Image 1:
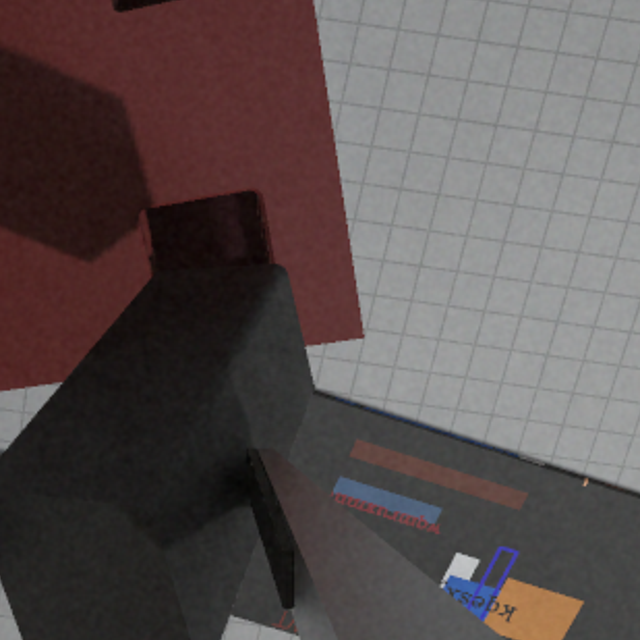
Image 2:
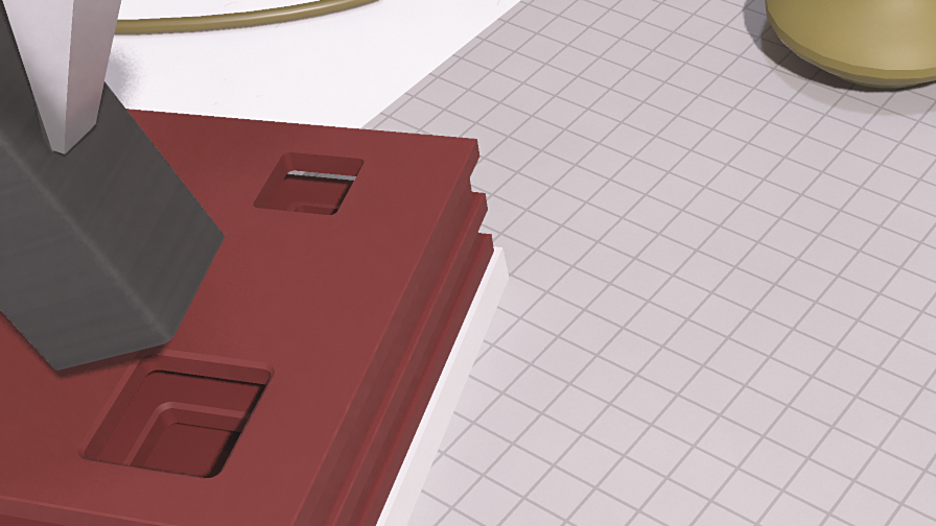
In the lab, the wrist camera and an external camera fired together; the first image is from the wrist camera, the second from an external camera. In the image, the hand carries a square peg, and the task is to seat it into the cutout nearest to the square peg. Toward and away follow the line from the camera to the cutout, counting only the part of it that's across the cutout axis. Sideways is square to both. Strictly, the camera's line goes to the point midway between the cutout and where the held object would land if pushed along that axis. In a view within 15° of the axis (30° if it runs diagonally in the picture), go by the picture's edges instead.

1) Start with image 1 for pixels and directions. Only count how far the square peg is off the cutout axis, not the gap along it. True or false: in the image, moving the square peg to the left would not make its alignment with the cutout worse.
True
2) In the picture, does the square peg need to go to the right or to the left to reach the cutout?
It needs to go to the left.
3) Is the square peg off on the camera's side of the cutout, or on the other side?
the other side
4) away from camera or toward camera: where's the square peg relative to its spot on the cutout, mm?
away from camera, 3.7 mm
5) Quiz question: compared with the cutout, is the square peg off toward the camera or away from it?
Away from it
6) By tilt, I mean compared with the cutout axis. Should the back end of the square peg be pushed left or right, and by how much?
Right, 22°
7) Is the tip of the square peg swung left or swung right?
It's swung right.
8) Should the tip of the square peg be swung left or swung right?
It should be swung left.
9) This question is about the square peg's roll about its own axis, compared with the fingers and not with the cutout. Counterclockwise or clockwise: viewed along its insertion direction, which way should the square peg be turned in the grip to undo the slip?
It should be turned clockwise in the grip.
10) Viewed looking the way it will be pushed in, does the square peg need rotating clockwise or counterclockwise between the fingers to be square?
clockwise
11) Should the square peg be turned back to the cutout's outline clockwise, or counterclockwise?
clockwise
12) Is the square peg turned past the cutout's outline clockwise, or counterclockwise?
counterclockwise
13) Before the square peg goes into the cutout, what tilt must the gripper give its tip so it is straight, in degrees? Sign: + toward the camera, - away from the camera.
-4°
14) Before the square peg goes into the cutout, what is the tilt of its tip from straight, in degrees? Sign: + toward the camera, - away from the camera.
+4°
